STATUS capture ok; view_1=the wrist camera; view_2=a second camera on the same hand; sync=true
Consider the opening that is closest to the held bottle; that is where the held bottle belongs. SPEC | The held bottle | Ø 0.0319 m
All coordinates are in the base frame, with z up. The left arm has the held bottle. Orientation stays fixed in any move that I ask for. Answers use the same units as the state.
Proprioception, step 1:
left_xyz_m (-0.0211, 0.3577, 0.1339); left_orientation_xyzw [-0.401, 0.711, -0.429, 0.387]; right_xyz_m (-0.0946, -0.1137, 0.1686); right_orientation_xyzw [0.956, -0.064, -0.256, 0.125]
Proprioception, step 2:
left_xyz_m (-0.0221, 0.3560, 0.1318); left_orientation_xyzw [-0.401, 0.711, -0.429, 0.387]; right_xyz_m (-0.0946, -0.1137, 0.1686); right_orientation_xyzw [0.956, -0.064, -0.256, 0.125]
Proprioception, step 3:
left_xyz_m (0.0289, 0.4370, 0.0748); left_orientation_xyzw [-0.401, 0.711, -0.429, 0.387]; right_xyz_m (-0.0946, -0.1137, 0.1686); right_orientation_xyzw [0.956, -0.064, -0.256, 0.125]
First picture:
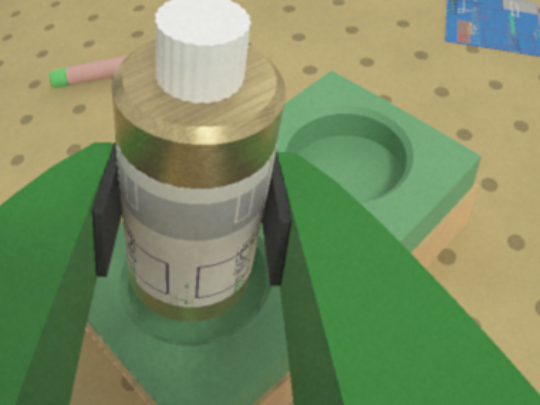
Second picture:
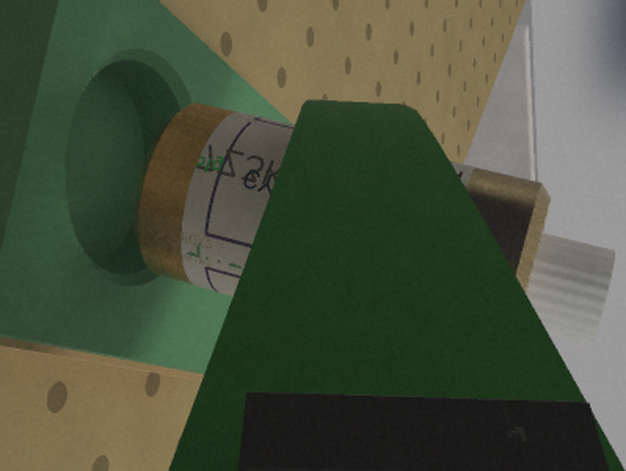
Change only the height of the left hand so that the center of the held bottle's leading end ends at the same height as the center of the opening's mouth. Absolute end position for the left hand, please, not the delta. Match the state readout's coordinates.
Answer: (0.0289, 0.4370, 0.0653)
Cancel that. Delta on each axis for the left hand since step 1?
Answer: (0.0500, 0.0793, -0.0591)
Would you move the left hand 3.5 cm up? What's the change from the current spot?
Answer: (0.0000, 0.0000, 0.0350)
